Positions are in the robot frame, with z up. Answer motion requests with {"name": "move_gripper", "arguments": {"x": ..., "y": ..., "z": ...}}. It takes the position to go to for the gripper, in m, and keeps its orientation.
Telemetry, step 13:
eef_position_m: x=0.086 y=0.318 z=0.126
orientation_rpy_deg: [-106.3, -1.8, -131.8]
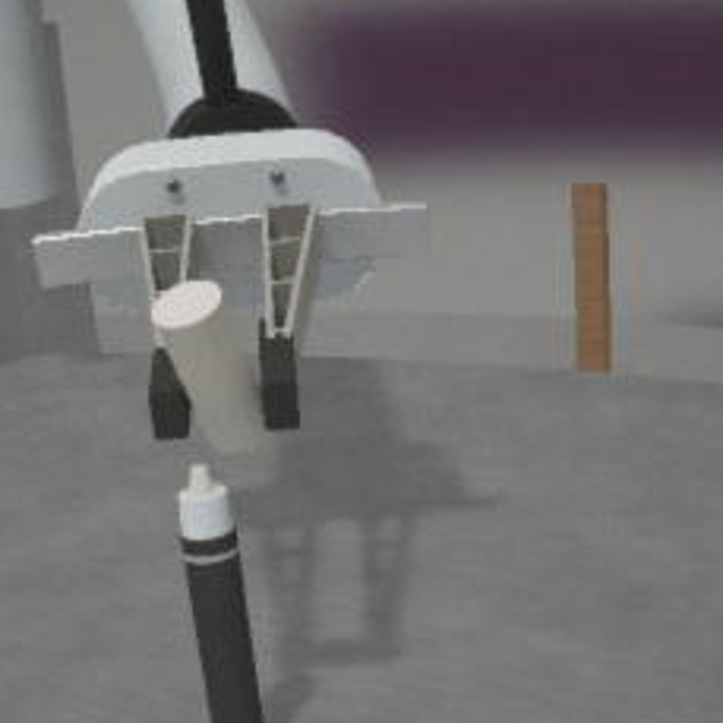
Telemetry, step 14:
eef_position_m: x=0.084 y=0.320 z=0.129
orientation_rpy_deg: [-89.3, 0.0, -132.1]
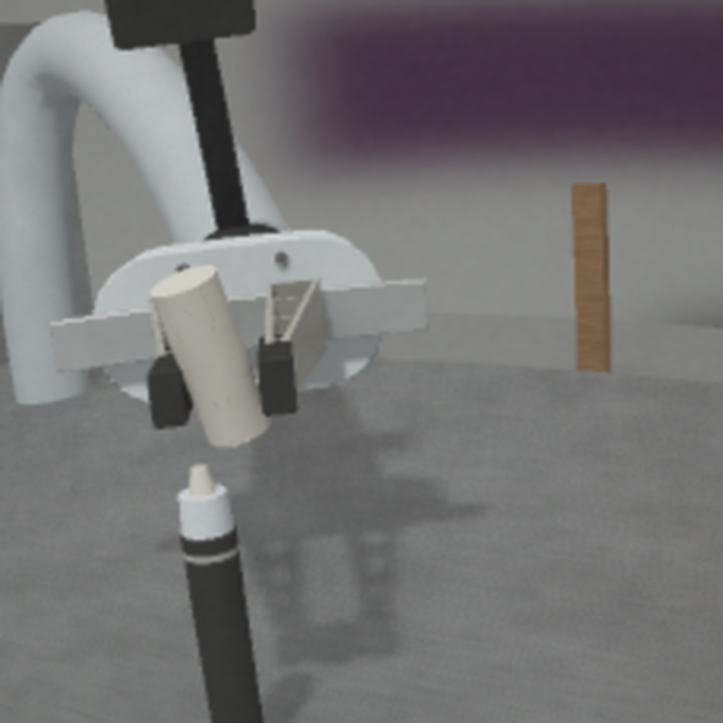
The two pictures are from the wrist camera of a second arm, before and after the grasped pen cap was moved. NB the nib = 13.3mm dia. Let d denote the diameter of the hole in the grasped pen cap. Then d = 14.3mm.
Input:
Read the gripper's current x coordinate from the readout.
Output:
0.084
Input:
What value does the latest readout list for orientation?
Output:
[-89.3, 0.0, -132.1]
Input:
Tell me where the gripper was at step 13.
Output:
x=0.086 y=0.318 z=0.126
